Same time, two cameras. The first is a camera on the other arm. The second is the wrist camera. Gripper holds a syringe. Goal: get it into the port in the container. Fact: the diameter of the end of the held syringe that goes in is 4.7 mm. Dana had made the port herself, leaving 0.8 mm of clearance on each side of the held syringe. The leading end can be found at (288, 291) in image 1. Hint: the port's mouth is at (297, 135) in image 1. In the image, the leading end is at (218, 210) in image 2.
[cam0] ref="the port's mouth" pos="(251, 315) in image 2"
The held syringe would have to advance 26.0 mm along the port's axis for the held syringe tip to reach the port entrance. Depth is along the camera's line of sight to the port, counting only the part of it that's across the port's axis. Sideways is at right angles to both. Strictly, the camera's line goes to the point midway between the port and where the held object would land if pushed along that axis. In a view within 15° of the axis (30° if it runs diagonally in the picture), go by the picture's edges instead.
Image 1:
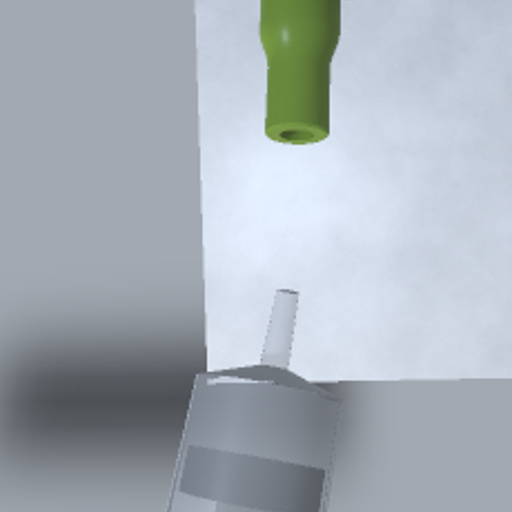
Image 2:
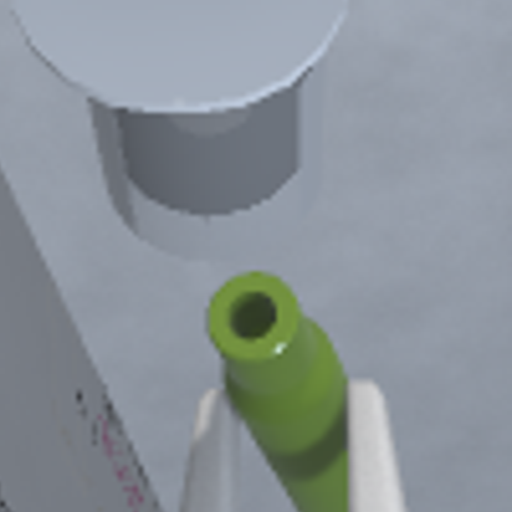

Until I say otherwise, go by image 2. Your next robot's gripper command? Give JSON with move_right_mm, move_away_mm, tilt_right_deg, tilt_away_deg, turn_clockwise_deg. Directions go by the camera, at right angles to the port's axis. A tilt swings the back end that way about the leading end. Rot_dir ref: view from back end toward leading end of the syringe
{"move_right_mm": -2.1, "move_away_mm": -2.1, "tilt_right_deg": -8, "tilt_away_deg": 5, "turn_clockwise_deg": 0}
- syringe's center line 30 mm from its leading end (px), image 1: (249, 498)
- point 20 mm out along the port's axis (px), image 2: (220, 254)
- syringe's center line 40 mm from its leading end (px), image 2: (204, 48)
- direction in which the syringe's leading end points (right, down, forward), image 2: [-0.01, 0.51, 0.86]
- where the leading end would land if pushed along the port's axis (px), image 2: (259, 292)
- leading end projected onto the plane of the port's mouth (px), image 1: (292, 140)
